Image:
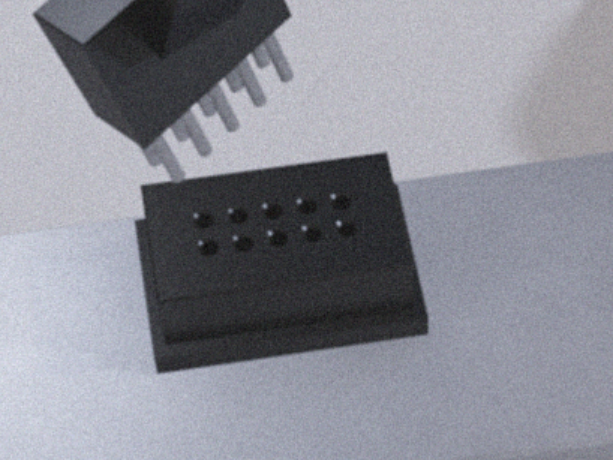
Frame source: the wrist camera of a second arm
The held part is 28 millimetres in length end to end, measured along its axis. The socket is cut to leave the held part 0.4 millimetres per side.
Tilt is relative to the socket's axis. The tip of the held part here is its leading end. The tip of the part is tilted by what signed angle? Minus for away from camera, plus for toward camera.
+5.1°
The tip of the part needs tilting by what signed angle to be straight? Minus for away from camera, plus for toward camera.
-5.1°
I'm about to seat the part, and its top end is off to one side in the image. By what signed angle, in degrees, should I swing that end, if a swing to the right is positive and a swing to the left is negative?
16.5°
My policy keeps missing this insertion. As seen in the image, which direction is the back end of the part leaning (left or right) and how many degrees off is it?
Left, 16.5 degrees
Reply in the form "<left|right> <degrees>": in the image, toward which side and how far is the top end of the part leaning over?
left 16.5
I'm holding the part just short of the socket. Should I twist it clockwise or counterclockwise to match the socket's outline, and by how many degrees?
Clockwise, 33.5 degrees.
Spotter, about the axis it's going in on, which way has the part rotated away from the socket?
Counterclockwise
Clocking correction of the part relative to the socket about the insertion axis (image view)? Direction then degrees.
CW 33.5 deg
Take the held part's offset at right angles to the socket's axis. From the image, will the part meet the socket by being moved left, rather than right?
No
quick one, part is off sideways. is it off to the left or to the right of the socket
to the left
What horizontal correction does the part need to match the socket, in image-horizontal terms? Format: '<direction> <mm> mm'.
right 6 mm
